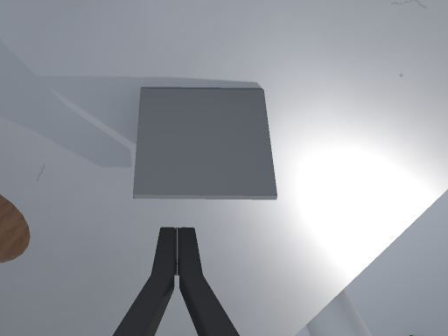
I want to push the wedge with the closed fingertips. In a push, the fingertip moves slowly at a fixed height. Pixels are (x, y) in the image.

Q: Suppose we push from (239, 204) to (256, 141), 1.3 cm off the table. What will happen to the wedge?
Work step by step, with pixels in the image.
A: In the image, it goes mostly up.
The center of mass is at (201, 142).
The push's line passes right of the center of mass.
Pushing up, right of the center of mass, turns it counterclockwise.
Answer: It slides, and turns counterclockwise by about 30° (seen from above).
